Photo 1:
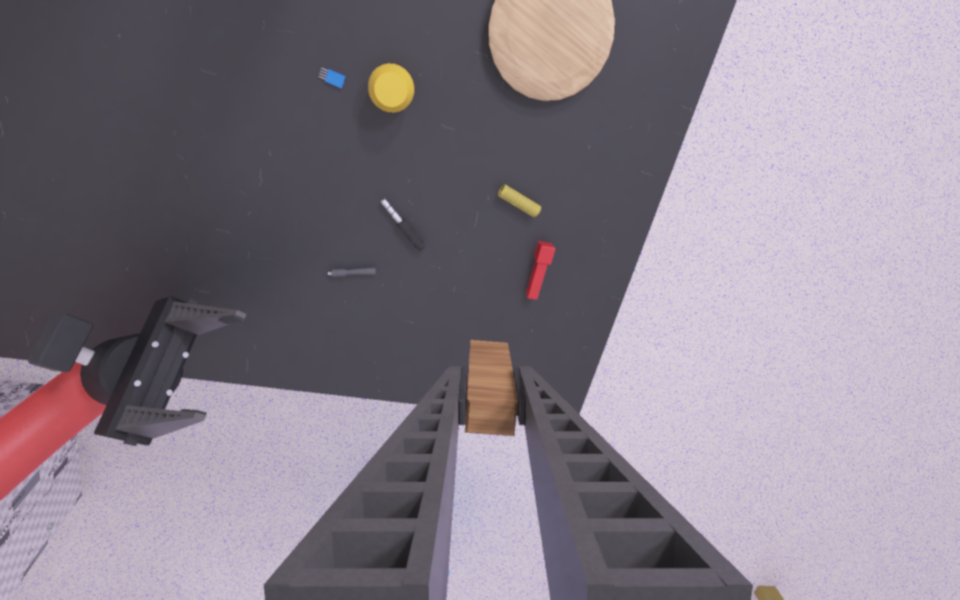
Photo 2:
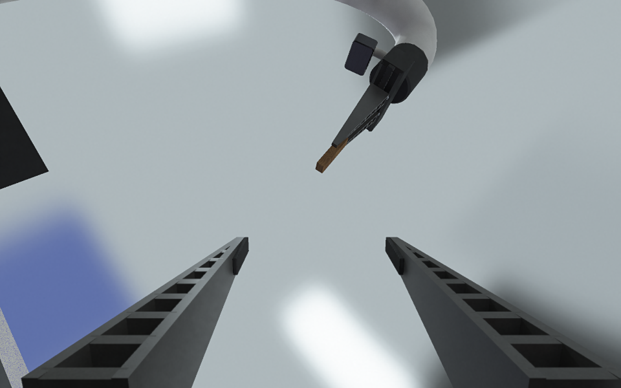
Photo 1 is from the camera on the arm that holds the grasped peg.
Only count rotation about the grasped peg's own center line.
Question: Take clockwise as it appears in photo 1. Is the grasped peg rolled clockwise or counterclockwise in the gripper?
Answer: Clockwise

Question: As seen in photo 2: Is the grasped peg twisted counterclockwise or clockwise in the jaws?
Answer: Counterclockwise

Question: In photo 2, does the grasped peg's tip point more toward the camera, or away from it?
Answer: Toward
